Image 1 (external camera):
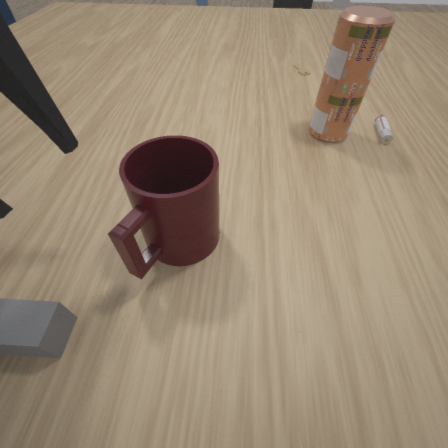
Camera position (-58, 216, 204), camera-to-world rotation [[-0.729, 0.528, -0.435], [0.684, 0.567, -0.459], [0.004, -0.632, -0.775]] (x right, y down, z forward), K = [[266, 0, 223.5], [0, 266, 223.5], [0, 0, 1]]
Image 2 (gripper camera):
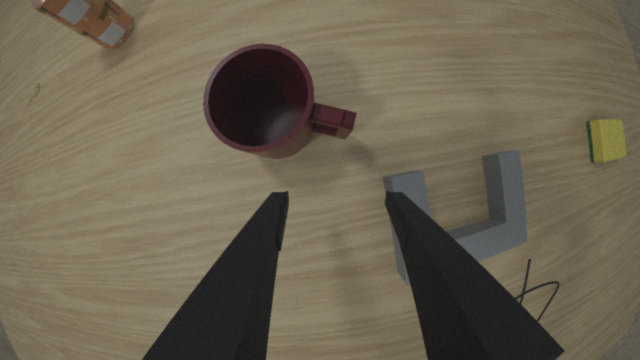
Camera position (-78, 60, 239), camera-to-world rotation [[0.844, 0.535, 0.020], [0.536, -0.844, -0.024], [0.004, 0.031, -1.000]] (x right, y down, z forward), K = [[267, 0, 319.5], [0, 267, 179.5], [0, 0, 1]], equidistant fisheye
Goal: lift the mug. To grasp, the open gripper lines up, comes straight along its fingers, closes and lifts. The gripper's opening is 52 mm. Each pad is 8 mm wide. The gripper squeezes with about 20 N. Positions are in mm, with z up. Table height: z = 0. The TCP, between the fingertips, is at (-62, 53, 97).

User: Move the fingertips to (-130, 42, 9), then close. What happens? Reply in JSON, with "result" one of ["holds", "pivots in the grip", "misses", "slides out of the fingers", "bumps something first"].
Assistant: {"result": "bumps something first"}

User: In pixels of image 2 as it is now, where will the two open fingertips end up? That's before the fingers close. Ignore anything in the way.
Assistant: (230, 157) and (287, 156)

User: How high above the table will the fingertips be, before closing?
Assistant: 9 mm

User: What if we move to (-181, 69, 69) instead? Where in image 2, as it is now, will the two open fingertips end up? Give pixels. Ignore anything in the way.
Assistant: (171, 85) and (236, 78)

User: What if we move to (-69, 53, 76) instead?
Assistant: (282, 187) and (367, 188)

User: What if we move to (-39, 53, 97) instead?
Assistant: (325, 220) and (417, 218)

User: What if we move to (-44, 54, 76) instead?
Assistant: (317, 207) and (400, 207)
